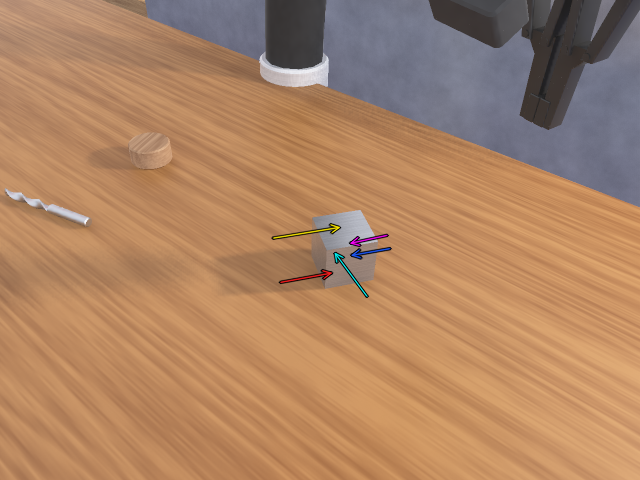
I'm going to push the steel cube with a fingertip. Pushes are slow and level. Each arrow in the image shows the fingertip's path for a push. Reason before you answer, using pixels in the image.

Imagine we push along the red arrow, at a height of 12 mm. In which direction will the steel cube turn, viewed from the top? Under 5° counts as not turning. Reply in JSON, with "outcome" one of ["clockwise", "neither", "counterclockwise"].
Center of mass: (342, 248)
Path: (280, 282) to (330, 273)
Looking along the push, its line passes 16 mm right of the center of mass.
Pushing on the right turns it counterclockwise.
Answer: {"outcome": "counterclockwise"}
